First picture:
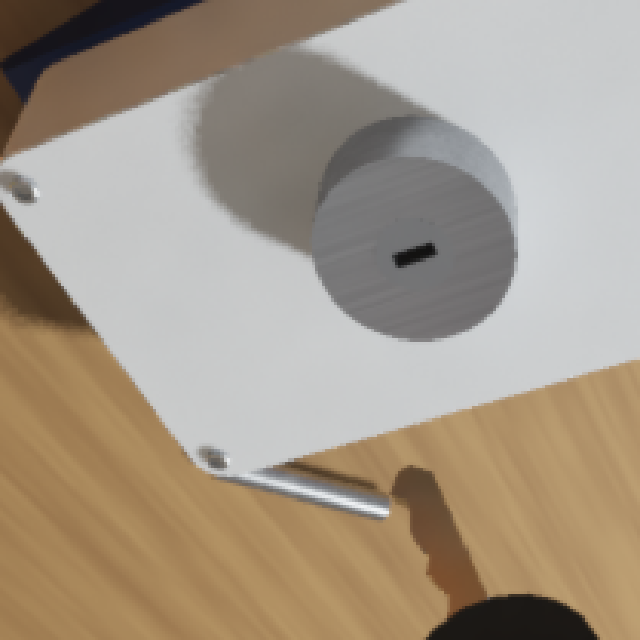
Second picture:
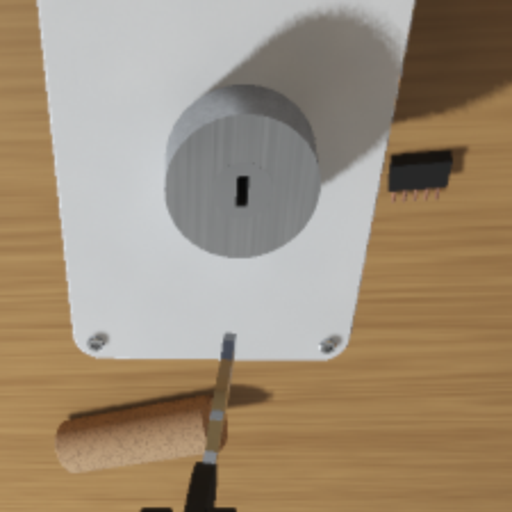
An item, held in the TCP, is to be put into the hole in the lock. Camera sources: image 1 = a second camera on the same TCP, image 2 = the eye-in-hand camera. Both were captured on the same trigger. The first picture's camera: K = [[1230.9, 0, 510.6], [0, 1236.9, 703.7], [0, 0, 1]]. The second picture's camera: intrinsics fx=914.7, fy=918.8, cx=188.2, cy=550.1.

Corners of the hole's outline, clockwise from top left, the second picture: [237, 175], [249, 175], [247, 206], [235, 206]
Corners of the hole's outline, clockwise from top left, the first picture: [391, 255], [431, 241], [438, 255], [397, 268]
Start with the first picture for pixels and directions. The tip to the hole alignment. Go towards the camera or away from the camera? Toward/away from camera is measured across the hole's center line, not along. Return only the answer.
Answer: Towards
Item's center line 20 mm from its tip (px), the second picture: [213, 439]
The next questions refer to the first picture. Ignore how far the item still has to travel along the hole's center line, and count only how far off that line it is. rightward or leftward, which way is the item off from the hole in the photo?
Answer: rightward
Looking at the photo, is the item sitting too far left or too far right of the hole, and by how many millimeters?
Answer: Too far right, 1.4 mm
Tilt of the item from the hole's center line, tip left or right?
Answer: Left
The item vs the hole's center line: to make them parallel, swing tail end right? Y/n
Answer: No
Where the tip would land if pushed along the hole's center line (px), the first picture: [422, 274]
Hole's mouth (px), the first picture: [414, 255]
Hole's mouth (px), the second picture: [242, 191]
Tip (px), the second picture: [231, 336]
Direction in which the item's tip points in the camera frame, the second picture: [0.16, -0.93, 0.34]
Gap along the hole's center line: 45.5 mm
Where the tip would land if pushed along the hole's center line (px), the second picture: [224, 189]
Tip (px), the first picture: [407, 472]
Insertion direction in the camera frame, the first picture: [0.00, -0.79, 0.61]
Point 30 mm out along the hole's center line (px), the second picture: [248, 282]
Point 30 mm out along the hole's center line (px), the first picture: [404, 378]
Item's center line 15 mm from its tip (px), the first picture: [440, 551]
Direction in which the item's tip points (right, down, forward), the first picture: [-0.33, -0.78, 0.54]
